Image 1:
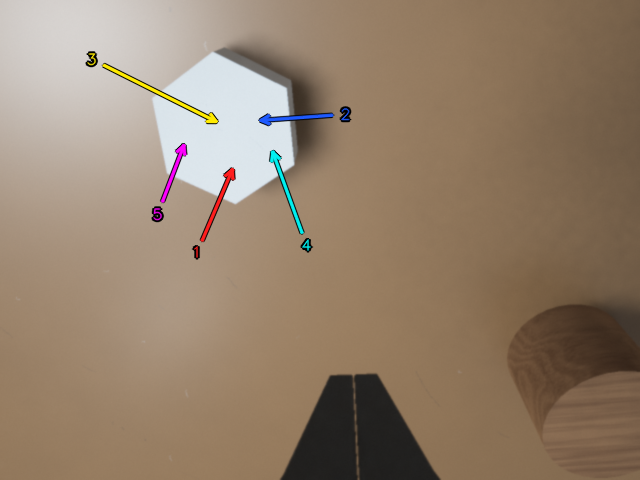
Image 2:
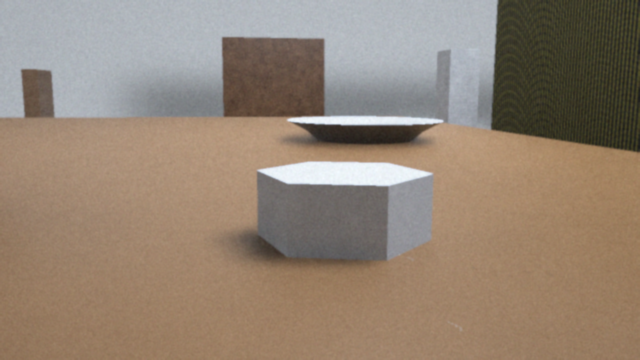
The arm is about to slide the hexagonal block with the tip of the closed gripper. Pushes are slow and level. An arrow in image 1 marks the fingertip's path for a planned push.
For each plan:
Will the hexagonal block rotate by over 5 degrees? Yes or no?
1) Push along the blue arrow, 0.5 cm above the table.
No
